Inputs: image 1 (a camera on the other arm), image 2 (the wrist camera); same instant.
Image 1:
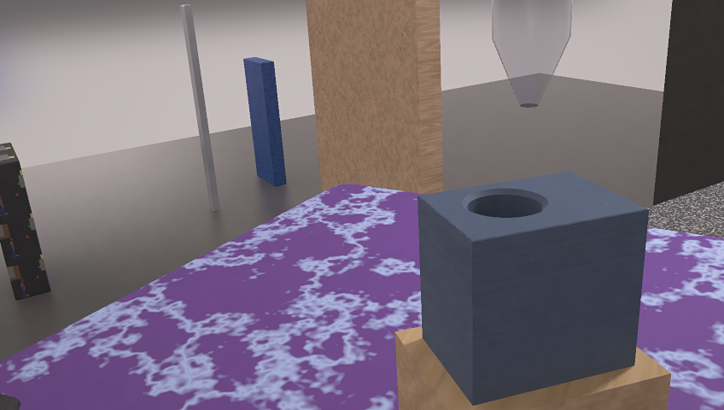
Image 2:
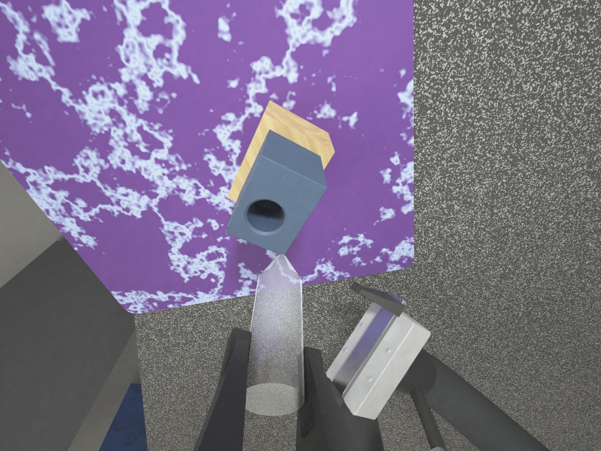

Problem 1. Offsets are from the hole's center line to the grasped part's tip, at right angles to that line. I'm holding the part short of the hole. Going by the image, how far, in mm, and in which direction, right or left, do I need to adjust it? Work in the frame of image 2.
12.9 mm, left
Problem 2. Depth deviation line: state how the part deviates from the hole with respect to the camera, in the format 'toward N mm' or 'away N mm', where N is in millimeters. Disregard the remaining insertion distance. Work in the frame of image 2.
away 3.6 mm
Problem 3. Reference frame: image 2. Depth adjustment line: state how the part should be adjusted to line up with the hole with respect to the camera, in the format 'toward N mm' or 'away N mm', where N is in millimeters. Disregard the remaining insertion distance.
toward 3.6 mm
